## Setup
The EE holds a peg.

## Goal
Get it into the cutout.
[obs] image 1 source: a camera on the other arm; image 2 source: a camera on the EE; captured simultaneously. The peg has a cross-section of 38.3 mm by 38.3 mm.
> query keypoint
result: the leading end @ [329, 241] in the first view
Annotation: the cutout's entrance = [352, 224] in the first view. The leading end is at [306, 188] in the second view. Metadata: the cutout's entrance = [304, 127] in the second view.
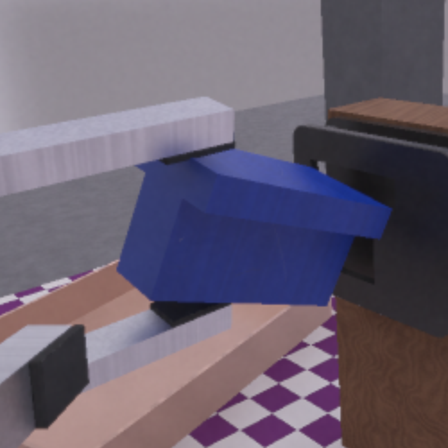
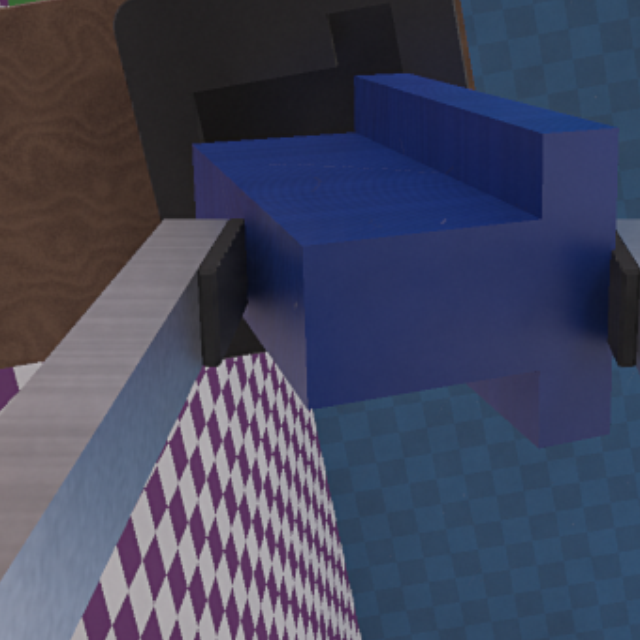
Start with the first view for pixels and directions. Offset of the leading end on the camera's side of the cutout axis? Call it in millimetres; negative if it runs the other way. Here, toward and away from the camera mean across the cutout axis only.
6.9
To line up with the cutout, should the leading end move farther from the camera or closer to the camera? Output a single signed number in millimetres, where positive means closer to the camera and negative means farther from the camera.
-6.9
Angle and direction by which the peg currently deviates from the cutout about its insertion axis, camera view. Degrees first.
10° clockwise
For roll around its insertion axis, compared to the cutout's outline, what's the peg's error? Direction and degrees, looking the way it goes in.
Clockwise 10°
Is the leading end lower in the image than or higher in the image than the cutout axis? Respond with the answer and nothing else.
Lower
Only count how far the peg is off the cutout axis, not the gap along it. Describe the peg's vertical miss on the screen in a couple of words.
Too far down
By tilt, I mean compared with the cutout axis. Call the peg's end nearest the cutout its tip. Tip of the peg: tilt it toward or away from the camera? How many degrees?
Toward, 12°
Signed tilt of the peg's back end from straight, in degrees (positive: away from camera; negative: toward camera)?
-12°
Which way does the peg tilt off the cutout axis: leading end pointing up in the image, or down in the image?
Down
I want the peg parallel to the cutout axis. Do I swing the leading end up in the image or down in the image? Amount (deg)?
Up, 19°
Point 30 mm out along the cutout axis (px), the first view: [287, 248]
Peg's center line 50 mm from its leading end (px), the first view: [208, 225]
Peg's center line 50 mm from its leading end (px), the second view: [410, 264]
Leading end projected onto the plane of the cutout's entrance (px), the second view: [316, 163]
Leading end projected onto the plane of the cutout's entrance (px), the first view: [367, 227]
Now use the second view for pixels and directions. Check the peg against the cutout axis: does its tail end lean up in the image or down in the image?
Up
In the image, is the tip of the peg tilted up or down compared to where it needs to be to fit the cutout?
down
